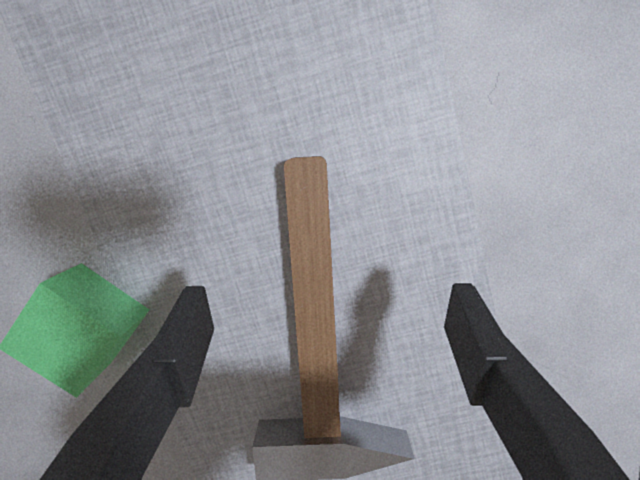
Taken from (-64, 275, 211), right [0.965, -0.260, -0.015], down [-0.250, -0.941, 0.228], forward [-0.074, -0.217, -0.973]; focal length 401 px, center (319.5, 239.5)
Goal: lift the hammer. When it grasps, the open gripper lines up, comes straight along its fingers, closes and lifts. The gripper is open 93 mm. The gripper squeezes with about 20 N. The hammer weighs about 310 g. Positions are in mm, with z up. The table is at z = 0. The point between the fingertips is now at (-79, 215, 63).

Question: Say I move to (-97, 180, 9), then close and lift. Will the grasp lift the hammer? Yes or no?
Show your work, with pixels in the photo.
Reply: Open fingertips: (227, 334) and (397, 333)
Their height above the table: 9 mm
Way in: clear.
The fingers overlap it by 13 mm from their tips.
Width at the pads: 21 mm
Once gripped, the pads press on it head-on.
Weight: about 310 g
Center of mass: (318, 433)
The pads can hold that.
Answer: Yes

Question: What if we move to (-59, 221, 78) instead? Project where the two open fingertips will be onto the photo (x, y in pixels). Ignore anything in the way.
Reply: (247, 296) and (514, 294)

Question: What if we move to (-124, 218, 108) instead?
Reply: (17, 397) and (334, 395)
